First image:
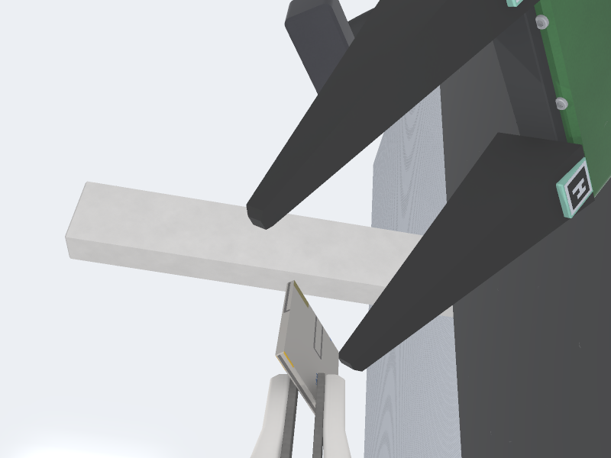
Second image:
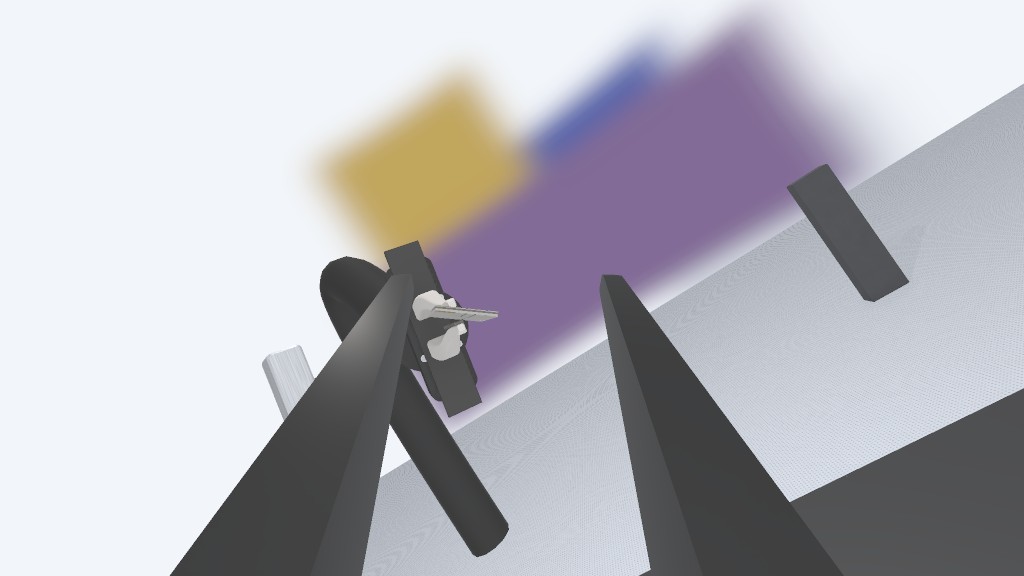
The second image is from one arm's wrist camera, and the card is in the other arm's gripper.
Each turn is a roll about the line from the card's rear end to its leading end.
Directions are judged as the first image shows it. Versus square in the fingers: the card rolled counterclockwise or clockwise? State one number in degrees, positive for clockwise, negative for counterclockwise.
-27
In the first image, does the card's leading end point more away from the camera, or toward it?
Away
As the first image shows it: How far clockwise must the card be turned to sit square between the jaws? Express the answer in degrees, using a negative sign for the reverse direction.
+27
